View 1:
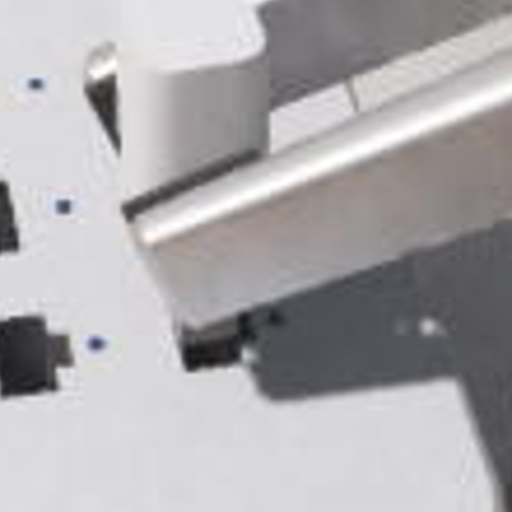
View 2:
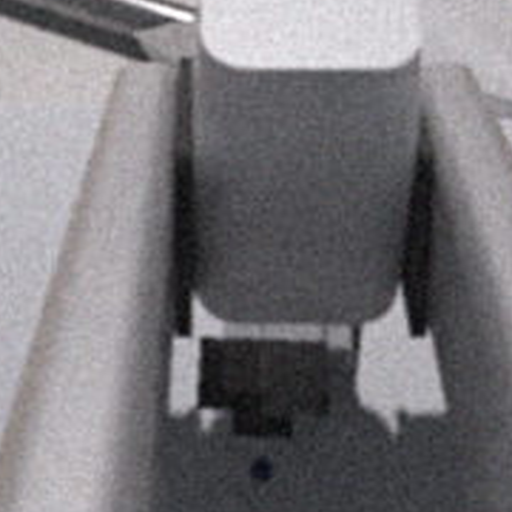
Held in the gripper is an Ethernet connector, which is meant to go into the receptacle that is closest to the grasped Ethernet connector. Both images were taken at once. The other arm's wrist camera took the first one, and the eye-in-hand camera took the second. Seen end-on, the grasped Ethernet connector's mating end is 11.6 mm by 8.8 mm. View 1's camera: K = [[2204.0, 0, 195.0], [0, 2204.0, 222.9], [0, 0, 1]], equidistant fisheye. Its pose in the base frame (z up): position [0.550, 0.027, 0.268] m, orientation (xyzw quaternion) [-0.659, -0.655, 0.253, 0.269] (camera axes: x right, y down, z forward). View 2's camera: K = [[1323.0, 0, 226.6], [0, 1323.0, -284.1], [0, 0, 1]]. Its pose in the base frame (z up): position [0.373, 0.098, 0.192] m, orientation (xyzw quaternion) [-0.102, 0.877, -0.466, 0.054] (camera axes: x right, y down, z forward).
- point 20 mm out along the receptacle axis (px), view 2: [267, 239]
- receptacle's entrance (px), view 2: [263, 374]
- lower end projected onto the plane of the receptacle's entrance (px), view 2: [287, 370]
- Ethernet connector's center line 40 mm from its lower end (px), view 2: [306, 38]
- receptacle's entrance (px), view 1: [203, 329]
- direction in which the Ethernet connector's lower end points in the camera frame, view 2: [-0.01, 0.84, 0.53]

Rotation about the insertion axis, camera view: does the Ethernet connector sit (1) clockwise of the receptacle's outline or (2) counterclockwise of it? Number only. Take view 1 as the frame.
2
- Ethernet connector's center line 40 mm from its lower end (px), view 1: [190, 44]
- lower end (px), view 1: [196, 305]
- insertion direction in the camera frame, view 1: [-0.02, 0.69, 0.73]

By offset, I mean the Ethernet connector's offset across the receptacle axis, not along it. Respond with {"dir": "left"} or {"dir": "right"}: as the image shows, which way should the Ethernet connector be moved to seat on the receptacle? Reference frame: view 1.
{"dir": "right"}

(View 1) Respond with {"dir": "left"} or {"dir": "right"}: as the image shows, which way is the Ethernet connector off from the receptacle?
{"dir": "left"}

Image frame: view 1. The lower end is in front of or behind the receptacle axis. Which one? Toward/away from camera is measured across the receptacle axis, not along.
behind

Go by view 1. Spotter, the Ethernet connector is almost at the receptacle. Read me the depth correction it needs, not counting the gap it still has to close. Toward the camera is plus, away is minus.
+2.0 mm
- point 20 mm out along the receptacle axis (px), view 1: [207, 208]
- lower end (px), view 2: [287, 358]
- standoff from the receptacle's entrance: 2.0 mm
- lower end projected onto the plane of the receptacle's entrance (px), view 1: [195, 316]

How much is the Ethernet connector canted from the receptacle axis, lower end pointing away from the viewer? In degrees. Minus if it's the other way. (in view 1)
0

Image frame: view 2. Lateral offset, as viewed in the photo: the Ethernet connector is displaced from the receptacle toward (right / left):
Right
